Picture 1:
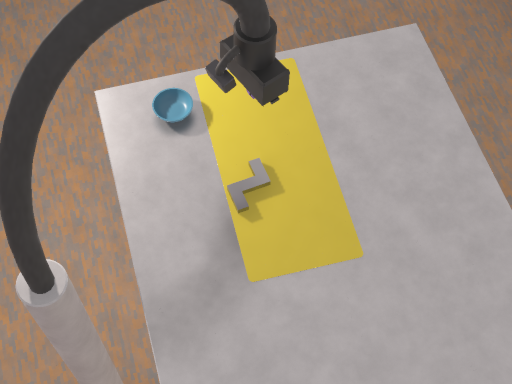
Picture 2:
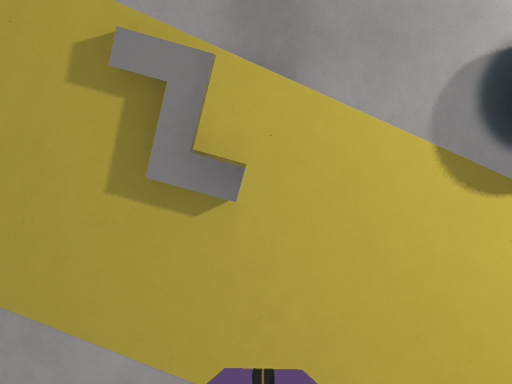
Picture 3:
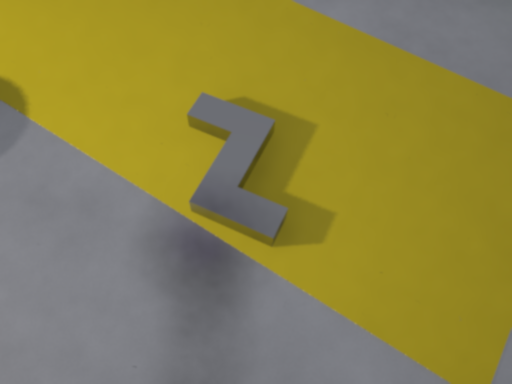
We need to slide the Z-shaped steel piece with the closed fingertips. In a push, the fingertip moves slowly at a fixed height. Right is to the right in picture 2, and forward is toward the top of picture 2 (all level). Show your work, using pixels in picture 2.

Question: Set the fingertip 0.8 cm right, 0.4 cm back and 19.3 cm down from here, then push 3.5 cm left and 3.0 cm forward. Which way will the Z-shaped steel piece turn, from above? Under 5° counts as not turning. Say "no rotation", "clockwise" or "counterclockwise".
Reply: Center of mass: [180, 116]
Path: [278, 198] to [221, 150]
The line of the push goes through the center of mass.
That leaves almost no lever to turn it.
Answer: no rotation
